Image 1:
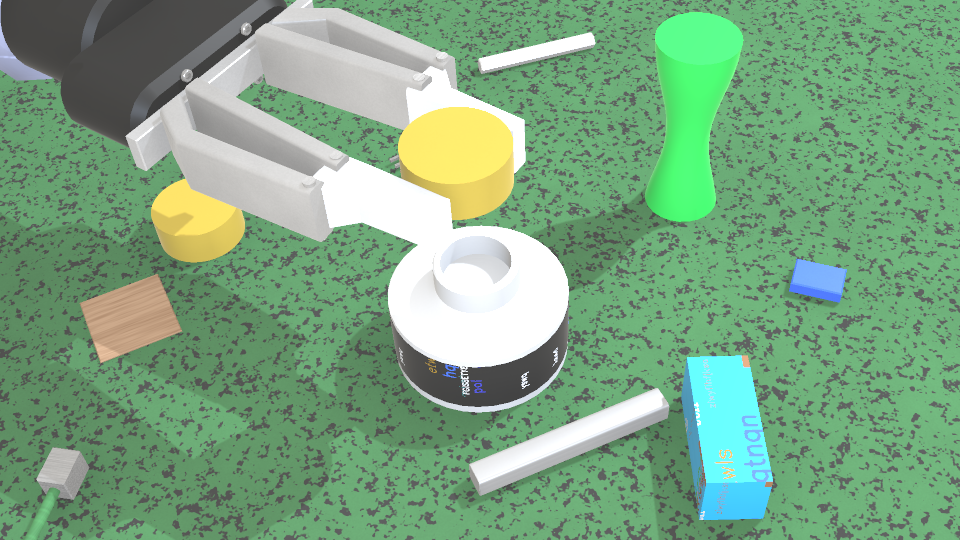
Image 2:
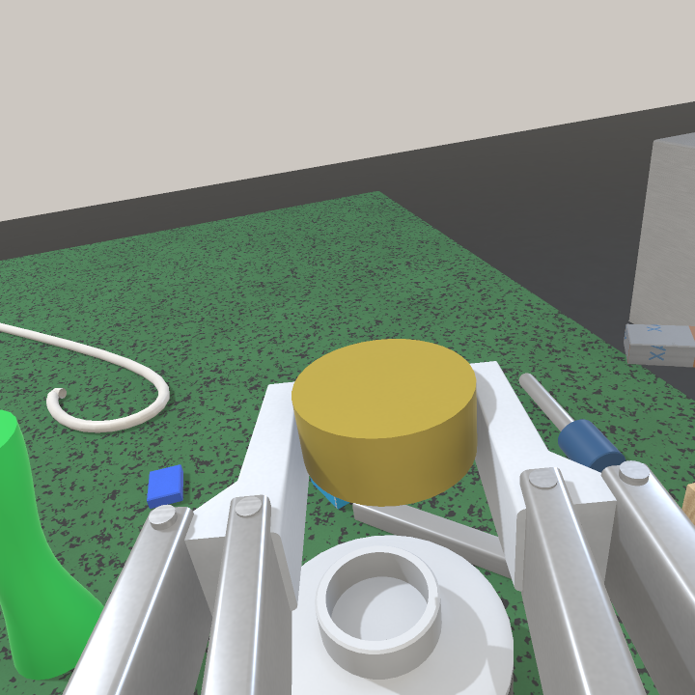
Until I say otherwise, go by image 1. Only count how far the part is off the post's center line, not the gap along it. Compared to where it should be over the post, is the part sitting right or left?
left
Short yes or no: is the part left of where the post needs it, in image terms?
Yes
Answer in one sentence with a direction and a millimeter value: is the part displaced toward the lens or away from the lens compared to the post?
It is displaced 6.4 mm toward the lens.
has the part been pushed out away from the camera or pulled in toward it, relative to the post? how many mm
pulled in toward the camera, 6.4 mm
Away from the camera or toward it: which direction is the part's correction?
Away from the camera.
